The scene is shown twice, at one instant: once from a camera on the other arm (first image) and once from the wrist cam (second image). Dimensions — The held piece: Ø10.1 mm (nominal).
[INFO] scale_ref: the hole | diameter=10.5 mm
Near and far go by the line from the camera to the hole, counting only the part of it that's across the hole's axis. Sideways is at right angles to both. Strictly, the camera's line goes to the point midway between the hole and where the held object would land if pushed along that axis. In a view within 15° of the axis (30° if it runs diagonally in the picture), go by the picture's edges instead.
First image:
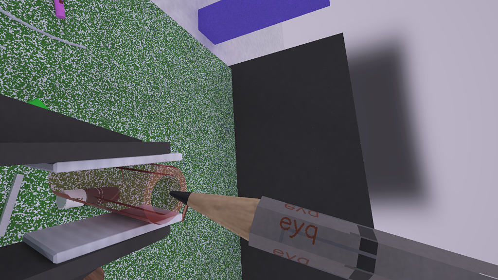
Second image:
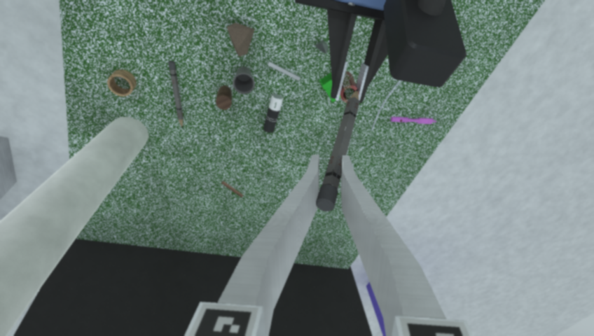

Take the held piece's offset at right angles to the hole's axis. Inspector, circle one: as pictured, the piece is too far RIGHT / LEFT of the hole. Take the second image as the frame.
Right
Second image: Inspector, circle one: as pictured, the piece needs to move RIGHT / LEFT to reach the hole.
Left
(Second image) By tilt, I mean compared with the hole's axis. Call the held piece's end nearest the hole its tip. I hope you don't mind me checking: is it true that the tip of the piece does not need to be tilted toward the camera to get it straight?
Yes
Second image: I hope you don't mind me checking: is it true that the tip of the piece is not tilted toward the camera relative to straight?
No
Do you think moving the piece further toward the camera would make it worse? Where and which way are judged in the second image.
Yes
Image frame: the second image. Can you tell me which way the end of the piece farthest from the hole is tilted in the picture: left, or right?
Left
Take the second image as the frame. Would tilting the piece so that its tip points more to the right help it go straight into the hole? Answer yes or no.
no
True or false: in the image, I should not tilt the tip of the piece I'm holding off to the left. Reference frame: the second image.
False
